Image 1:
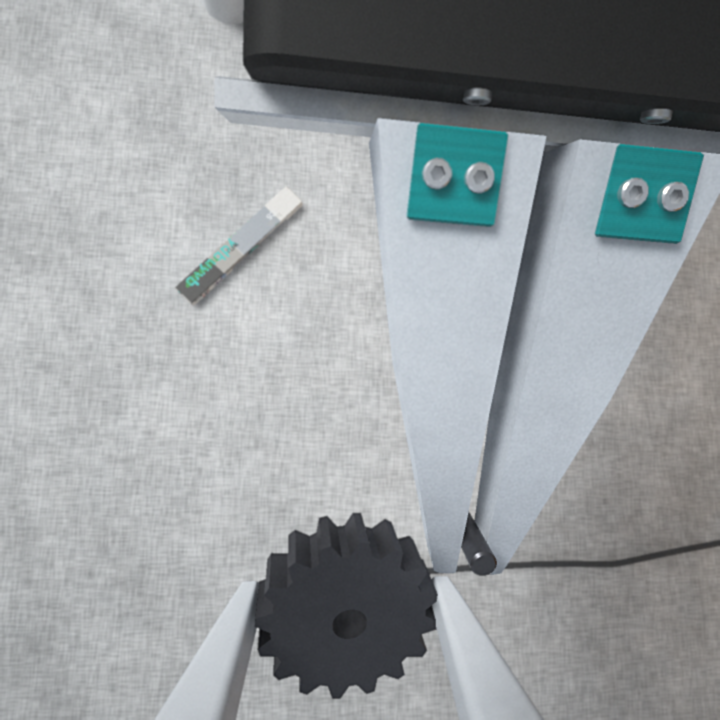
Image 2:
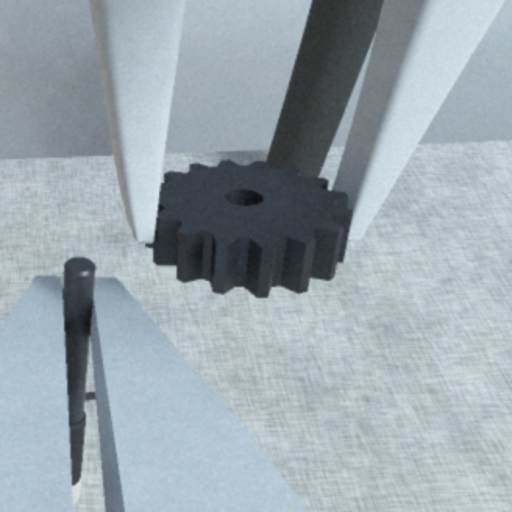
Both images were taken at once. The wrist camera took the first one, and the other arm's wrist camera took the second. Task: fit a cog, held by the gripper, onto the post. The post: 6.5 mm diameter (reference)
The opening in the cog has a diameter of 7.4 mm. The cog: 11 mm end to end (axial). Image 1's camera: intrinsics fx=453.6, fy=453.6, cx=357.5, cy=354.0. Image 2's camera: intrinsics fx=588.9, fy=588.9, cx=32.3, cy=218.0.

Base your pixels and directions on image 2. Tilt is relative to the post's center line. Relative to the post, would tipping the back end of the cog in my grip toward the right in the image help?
Yes
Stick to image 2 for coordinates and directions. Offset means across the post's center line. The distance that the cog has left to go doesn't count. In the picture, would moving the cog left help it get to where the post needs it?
Yes
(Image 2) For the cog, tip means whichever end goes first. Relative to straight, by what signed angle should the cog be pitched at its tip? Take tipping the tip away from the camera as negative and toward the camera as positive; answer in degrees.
-2°
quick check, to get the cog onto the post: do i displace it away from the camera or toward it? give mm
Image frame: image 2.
toward the camera, 13.0 mm
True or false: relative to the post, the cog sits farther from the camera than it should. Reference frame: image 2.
True
